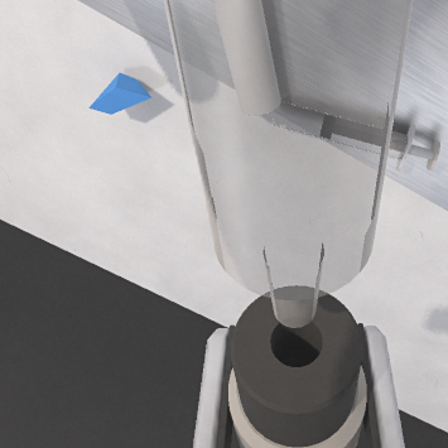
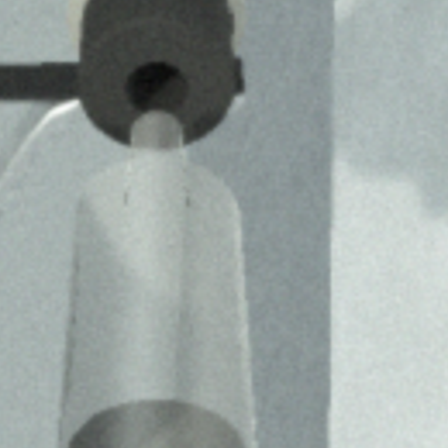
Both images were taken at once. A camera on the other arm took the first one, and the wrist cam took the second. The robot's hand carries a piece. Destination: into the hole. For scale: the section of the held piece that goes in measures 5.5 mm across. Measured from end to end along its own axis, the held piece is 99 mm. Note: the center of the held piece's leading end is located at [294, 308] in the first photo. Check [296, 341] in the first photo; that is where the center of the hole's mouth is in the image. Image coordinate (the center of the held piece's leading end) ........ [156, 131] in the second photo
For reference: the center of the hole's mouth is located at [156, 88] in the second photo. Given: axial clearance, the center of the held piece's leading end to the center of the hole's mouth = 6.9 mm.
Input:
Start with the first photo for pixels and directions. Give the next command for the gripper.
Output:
It's lined up and straight, so slide it straight in.
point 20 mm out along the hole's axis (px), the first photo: [294, 226]
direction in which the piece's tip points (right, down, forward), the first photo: [0.02, 0.75, 0.66]
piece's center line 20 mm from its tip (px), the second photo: [156, 282]
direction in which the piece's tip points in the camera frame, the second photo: [0.01, -0.70, 0.72]
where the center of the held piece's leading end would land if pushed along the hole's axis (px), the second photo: [156, 87]
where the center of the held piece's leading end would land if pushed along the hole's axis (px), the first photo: [295, 340]
